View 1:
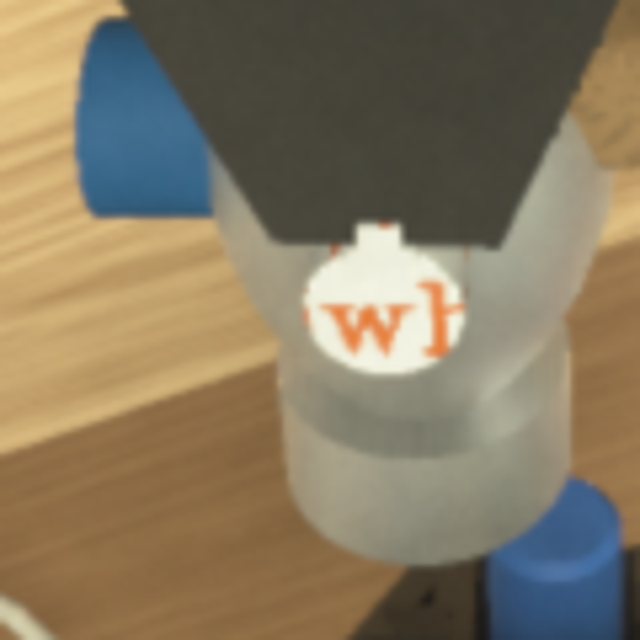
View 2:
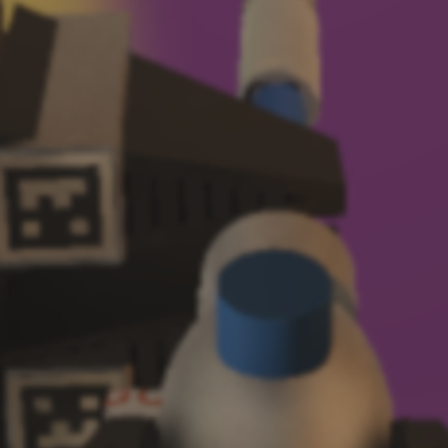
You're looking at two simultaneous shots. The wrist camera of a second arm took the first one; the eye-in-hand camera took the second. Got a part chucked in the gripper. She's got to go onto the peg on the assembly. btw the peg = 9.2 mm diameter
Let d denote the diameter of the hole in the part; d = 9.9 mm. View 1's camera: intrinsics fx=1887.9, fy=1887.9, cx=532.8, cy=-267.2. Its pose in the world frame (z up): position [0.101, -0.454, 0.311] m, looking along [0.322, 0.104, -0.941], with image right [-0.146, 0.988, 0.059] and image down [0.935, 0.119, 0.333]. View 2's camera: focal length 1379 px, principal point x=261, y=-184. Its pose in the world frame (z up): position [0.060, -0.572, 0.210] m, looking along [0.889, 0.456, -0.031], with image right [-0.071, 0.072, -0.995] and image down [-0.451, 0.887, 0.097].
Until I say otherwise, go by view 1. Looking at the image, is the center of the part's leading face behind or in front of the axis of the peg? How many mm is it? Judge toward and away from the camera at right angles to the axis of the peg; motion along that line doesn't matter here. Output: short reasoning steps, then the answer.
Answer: View 1: leading end at x=429, y=452, peg at x=554, y=518
View 2: leading end at x=278, y=275, peg at x=277, y=302
Let g be the gap along the axis, d the offset away from view 1's camera, and s the offset to the right in view 1
s ≈ -8.3 mm
In view 1 it looks 4.1 mm out along the axis: 0.69 g + 0.72 d + 0.03 s = 4.1
In view 2 it looks 0.1 mm across the axis (right is positive): 1.0 d + 0.07 s = 0.1
Solving: g = 5.6 mm, d = 0.7 mm
Answer: behind, 0.7 mm
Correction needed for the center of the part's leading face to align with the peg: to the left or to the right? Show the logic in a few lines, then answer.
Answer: Leading end at x=429, y=452, peg at x=554, y=518
Gap along the axis ≈ 5.6 mm
Pushed straight on, it lands at x=432, y=515
Its miss has a component of 121.8 px to the left
Scale that way ≈ 14.73 px/mm
Offset = 121.8 / 14.73 = 8.3 mm
Answer: right
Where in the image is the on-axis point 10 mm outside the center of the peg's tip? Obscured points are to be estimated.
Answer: x=553, y=404
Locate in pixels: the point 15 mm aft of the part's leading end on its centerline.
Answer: x=419, y=275
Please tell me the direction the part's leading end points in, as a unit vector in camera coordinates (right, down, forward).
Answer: [0.02, 0.91, 0.42]
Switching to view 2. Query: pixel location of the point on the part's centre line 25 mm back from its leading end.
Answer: x=275, y=418
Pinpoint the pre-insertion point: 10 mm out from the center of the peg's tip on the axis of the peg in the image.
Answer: x=277, y=354
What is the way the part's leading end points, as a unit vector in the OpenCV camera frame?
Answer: [0.03, -0.30, 0.95]
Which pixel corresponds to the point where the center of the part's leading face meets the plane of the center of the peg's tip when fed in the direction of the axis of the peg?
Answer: x=279, y=248
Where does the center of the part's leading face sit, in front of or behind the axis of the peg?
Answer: in front
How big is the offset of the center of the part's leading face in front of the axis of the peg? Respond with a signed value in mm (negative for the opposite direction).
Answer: 8.3
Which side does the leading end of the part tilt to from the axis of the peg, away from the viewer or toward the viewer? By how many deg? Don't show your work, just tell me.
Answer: 0°
